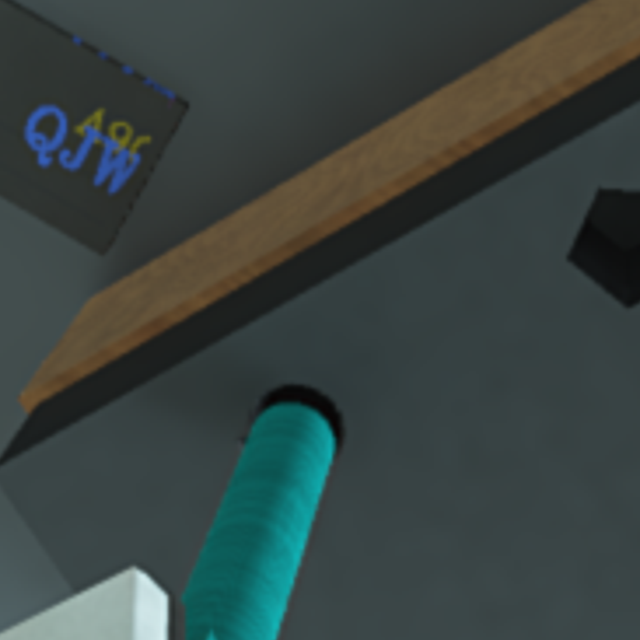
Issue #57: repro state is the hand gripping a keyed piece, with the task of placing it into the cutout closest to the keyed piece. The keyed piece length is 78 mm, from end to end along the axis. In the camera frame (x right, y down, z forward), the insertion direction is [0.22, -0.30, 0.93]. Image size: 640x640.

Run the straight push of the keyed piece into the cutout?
Yes. It's lined up and straight, so push it straight in.
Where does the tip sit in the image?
(292, 441)
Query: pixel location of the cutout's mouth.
(296, 428)
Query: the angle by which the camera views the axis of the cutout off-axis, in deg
25
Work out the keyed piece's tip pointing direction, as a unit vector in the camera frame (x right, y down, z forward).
[0.22, -0.30, 0.93]
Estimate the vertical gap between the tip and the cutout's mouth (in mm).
4
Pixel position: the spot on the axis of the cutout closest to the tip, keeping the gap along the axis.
(291, 441)
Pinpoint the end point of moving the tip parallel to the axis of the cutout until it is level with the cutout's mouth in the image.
(297, 427)
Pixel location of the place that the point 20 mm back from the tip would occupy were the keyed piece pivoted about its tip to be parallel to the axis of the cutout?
(261, 527)
